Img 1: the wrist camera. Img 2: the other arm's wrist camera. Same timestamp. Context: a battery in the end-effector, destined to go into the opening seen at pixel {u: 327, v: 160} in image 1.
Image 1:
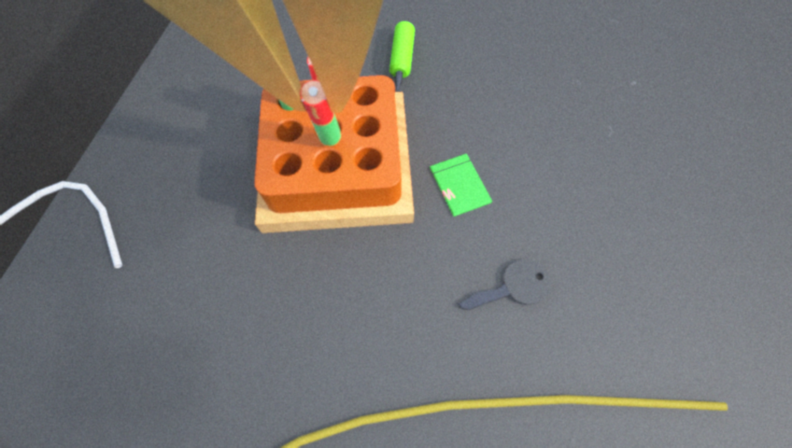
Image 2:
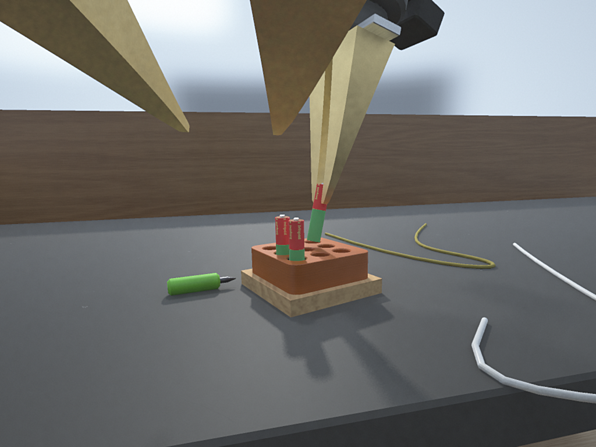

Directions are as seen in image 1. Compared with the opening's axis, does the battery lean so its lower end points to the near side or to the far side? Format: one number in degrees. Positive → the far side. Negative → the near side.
14
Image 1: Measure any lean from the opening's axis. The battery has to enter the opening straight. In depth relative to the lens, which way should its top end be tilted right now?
Away from the lens
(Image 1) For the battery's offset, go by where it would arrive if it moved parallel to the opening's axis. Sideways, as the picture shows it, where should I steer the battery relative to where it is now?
Further left
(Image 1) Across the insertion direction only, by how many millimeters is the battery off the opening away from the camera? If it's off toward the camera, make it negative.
+10.2 mm
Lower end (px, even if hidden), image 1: [329, 135]
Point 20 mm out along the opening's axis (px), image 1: [320, 135]
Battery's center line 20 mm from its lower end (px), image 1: [323, 118]
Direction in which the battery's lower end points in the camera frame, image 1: [-0.02, 0.18, 0.98]
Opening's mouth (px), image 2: [326, 245]
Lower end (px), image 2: [313, 241]
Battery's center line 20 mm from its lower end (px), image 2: [318, 215]
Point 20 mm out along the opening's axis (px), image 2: [326, 220]
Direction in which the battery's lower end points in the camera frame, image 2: [-0.18, 0.98, 0.02]
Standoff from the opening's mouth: 4.8 mm
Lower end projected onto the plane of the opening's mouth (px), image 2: [313, 247]
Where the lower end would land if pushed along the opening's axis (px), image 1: [331, 141]
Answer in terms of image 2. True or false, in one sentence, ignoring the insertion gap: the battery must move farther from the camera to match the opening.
True, it must move farther from the camera.
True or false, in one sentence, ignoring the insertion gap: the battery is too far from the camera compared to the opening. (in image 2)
False, it is not too far from the camera.
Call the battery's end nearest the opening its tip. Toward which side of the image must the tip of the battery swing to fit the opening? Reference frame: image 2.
Right
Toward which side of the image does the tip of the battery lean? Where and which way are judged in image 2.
Left
